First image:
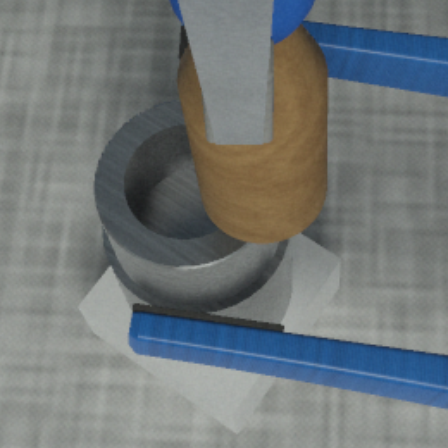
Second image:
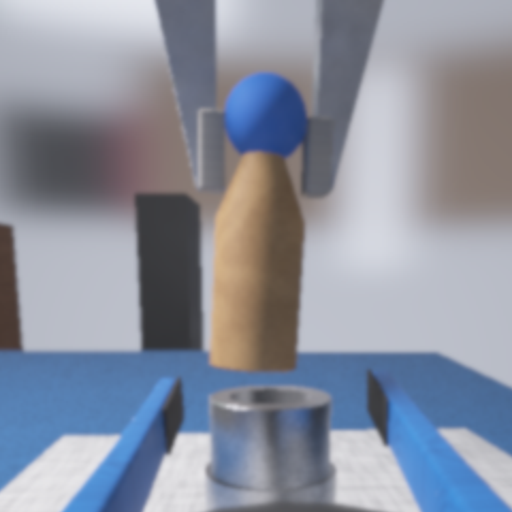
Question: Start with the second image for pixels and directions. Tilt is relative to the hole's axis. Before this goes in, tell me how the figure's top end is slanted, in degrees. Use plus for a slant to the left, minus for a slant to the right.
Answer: -3°
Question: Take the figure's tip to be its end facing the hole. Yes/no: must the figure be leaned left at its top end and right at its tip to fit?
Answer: yes
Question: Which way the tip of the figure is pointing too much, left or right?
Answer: It points too much to the left.
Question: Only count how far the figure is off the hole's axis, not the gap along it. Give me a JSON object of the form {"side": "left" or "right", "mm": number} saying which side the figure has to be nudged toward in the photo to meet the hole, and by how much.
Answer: {"side": "right", "mm": 4.8}
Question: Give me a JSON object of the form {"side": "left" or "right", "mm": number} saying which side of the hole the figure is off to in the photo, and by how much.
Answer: {"side": "left", "mm": 4.8}
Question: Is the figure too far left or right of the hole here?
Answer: left
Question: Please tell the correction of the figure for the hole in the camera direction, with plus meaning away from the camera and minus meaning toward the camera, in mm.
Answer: +16.3 mm
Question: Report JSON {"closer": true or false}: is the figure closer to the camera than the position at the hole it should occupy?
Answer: {"closer": true}
